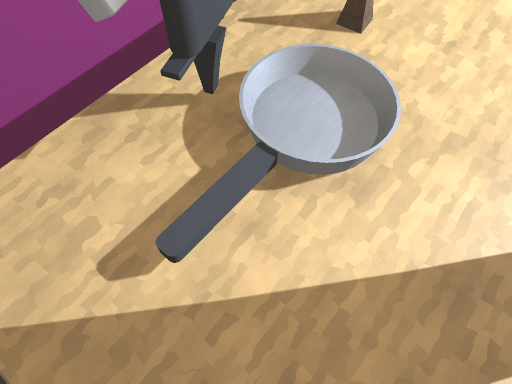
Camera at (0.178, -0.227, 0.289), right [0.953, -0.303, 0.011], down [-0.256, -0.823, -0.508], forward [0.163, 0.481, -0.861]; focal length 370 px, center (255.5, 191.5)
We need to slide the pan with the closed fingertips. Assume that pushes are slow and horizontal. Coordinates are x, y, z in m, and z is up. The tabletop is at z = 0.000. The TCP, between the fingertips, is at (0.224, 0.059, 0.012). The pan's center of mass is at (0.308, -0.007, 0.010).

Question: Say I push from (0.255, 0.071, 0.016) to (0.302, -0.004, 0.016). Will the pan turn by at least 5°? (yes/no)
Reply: no
